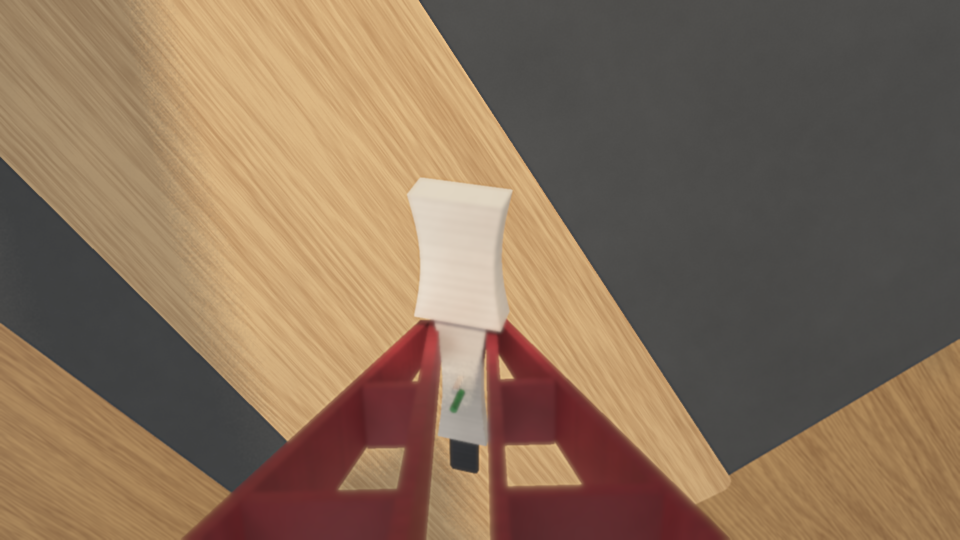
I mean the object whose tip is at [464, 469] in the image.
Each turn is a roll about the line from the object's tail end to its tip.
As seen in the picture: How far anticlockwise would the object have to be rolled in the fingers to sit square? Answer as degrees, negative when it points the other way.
+17

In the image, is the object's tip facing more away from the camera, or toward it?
away

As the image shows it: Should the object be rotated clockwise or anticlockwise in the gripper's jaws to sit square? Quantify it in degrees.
anticlockwise, 17 deg

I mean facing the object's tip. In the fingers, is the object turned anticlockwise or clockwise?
anticlockwise

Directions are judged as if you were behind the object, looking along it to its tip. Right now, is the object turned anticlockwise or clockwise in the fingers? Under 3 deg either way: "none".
clockwise
